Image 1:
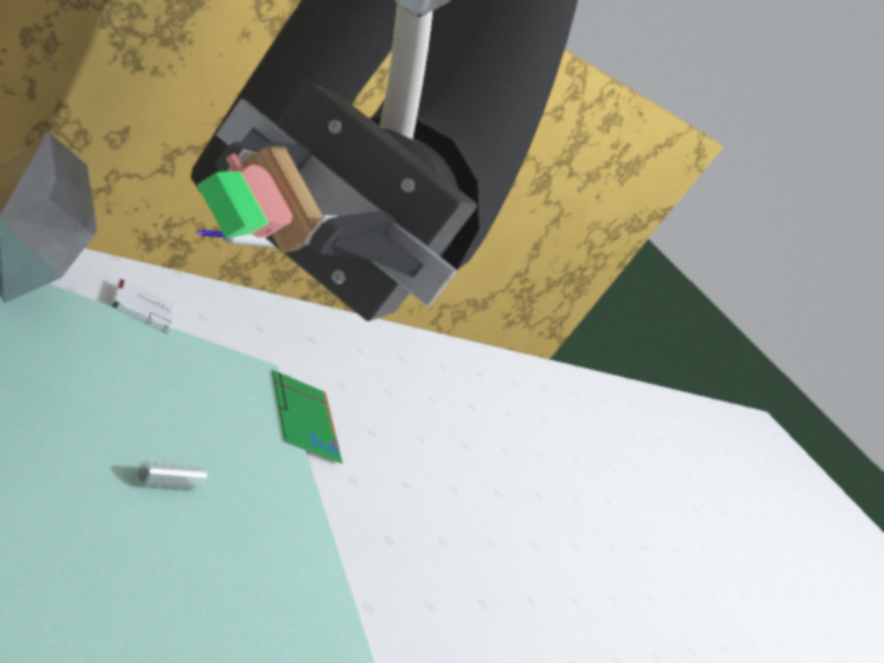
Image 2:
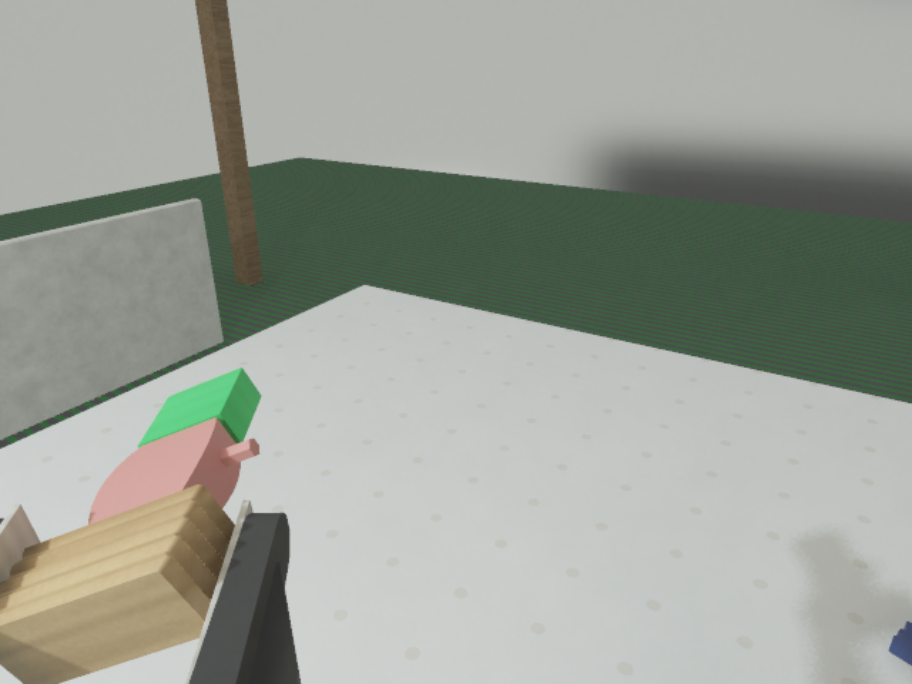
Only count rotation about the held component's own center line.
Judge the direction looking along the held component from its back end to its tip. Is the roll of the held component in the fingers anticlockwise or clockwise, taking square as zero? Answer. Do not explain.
anticlockwise
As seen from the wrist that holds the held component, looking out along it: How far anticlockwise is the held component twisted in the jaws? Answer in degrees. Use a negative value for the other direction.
23
